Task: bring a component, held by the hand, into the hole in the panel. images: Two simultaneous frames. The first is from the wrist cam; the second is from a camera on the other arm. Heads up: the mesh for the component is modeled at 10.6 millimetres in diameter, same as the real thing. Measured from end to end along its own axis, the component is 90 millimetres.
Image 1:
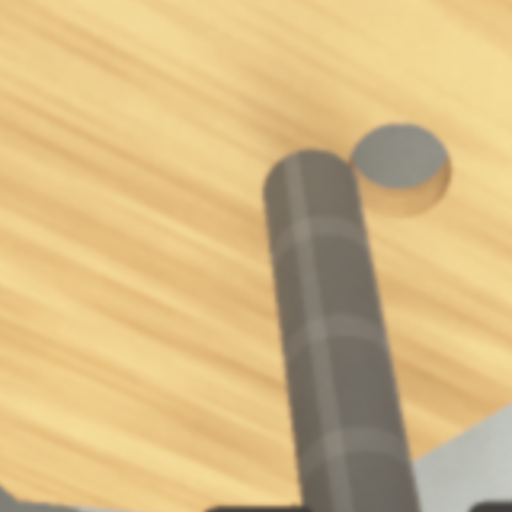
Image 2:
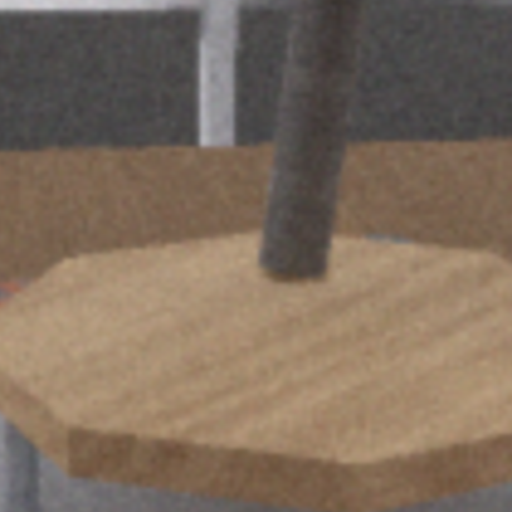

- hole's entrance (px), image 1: [399, 171]
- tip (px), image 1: [310, 191]
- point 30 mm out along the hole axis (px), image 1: [404, 320]
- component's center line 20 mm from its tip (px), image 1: [329, 306]
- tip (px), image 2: [292, 268]
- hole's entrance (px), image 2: [297, 272]
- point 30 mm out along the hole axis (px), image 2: [302, 86]
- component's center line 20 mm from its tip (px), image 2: [311, 139]
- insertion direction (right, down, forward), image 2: [-0.02, 0.96, 0.26]
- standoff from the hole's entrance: 4 mm
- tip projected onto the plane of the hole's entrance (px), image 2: [291, 292]
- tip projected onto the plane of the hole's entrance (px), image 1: [311, 174]

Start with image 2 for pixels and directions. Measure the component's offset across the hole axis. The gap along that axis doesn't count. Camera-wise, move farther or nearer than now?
Farther

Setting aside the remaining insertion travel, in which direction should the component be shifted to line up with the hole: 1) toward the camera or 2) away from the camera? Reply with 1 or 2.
2

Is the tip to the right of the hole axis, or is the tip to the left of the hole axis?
left

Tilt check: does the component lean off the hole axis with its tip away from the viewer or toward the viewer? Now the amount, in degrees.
6° toward

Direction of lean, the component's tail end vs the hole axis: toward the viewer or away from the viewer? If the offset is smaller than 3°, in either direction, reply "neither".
away

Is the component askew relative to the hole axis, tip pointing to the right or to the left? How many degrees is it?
7° left

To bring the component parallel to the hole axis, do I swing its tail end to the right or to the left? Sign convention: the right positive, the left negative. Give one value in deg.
-7
